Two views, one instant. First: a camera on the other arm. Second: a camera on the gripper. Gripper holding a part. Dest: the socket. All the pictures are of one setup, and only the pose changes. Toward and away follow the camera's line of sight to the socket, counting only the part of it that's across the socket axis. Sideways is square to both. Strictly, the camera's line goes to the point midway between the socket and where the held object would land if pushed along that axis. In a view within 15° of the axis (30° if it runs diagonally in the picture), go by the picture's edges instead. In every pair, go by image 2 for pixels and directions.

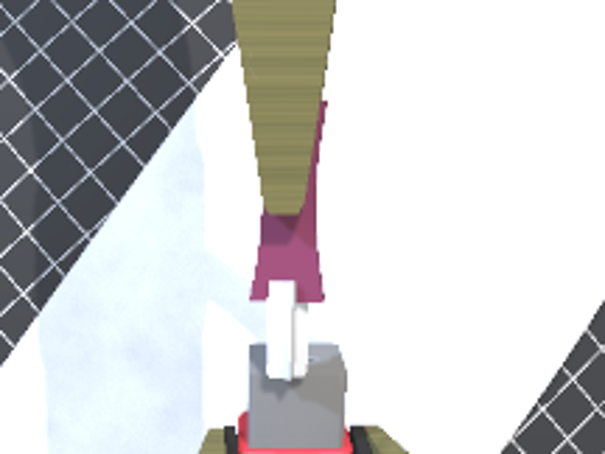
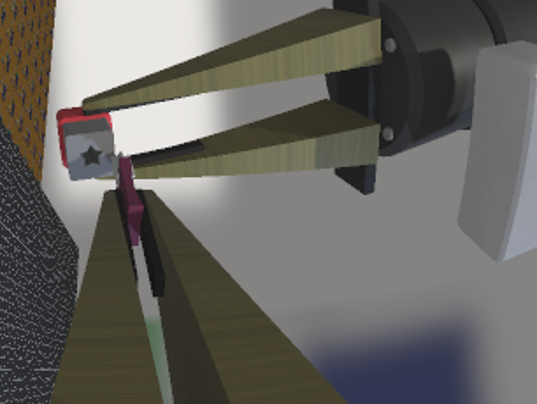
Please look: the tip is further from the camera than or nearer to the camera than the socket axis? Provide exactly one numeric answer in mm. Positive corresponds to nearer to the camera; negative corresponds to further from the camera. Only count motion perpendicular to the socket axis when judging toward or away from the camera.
-4.3
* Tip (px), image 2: [119, 159]
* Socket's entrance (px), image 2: [91, 156]

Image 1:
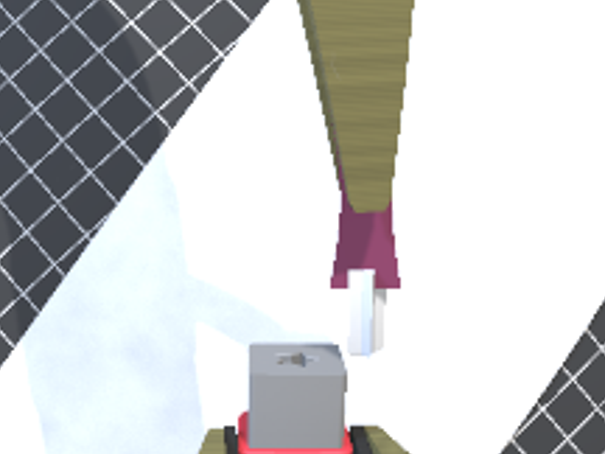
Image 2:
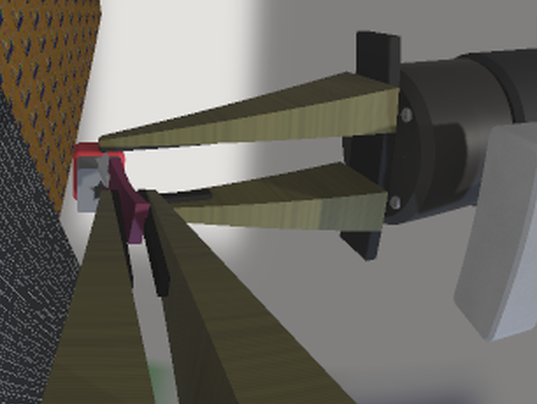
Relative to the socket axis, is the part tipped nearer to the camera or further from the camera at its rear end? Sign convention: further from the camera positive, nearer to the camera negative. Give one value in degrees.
4.3
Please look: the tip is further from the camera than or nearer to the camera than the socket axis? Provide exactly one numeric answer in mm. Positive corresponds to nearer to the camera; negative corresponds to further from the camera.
10.6
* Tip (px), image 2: [104, 160]
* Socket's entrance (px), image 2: [100, 191]

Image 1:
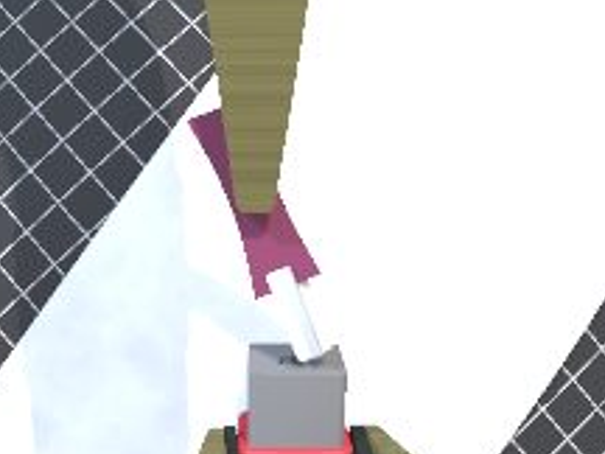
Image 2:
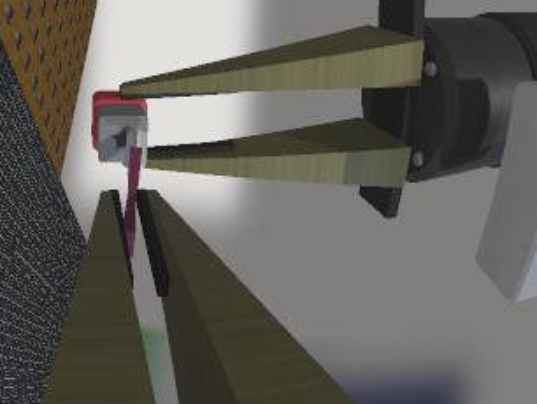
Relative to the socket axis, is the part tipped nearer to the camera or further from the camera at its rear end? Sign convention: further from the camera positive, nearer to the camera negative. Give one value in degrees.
18.5
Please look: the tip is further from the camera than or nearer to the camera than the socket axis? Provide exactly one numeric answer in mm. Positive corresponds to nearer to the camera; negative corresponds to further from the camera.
1.2
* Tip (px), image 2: [137, 134]
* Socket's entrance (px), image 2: [123, 139]

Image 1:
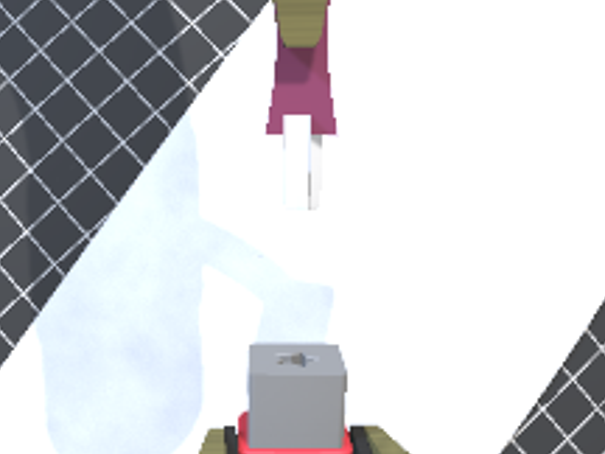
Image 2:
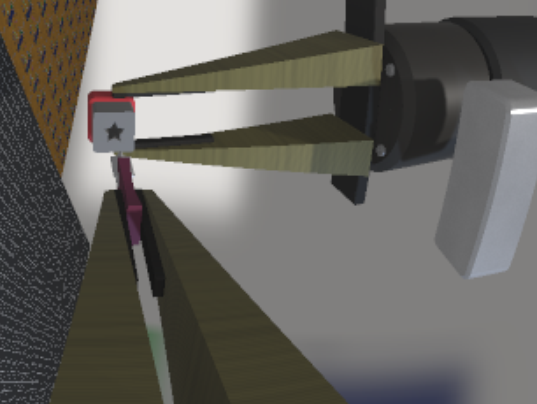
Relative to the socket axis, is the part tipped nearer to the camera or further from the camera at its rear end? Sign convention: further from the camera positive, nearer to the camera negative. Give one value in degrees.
0.0
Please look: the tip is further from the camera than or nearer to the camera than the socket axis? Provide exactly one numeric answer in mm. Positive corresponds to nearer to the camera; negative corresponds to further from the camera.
0.0
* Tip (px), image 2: [119, 159]
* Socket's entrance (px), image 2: [114, 132]

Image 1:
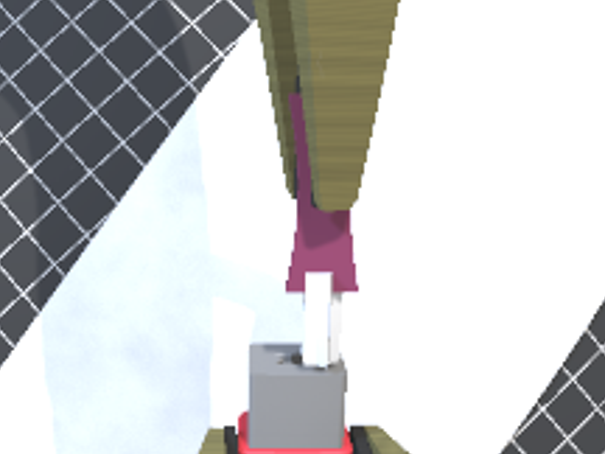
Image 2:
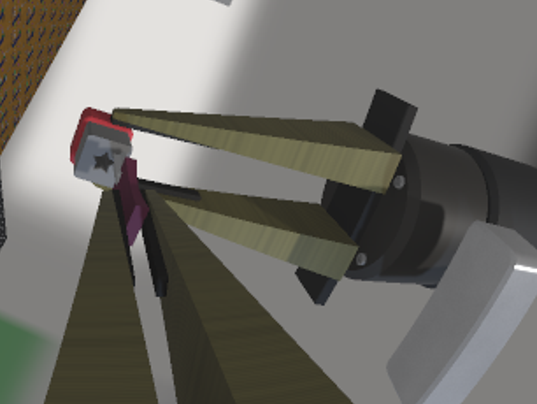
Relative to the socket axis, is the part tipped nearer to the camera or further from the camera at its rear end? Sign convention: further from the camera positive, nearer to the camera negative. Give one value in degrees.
-0.2
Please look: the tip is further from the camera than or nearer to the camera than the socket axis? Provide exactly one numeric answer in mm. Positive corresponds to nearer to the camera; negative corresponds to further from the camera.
0.6
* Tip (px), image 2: [121, 158]
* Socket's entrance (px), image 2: [103, 162]
